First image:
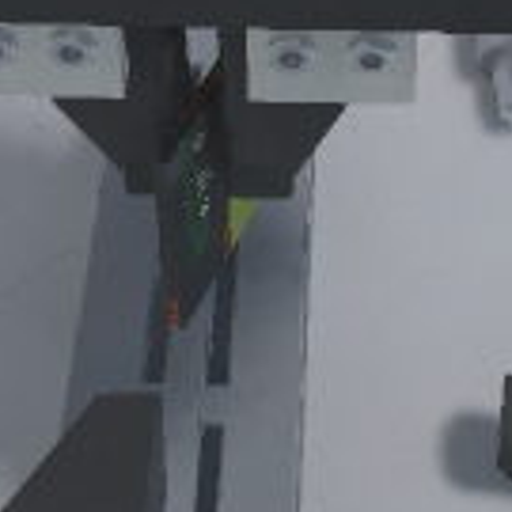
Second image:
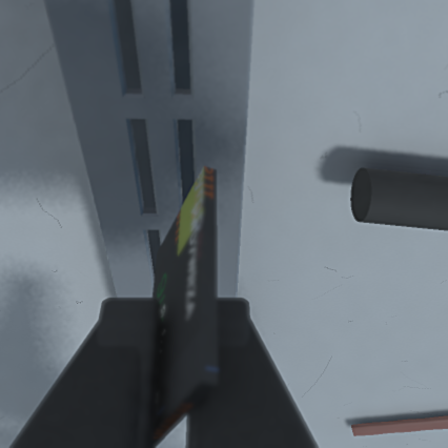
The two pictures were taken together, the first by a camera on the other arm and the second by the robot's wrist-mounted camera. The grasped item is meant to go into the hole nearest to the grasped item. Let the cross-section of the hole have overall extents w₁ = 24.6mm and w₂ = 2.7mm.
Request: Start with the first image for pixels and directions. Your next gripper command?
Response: Roll the grasped item 22 degrees counterclockwise, as seen from its rear end. Then slide it straight in.
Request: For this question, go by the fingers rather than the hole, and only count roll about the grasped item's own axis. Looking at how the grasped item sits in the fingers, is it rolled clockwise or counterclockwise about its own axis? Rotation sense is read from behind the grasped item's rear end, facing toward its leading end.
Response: Clockwise
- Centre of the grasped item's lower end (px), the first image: [220, 254]
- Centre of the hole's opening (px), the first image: [223, 299]
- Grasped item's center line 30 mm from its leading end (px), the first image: [208, 98]
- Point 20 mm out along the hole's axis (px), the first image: [213, 204]
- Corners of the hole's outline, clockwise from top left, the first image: [220, 223], [239, 223], [226, 383], [205, 382]
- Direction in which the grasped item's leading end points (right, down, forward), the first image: [0.03, 0.77, 0.63]
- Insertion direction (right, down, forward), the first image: [0.04, 0.77, 0.63]
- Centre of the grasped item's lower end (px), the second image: [184, 213]
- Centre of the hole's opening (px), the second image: [186, 172]
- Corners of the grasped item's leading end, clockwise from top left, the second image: [204, 165], [216, 168], [168, 254], [157, 251]
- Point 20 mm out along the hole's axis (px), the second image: [178, 265]
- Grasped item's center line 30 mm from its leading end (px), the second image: [172, 404]
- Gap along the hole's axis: 9.8 mm
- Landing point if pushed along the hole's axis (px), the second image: [187, 172]
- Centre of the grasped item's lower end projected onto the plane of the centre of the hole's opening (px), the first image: [224, 299]
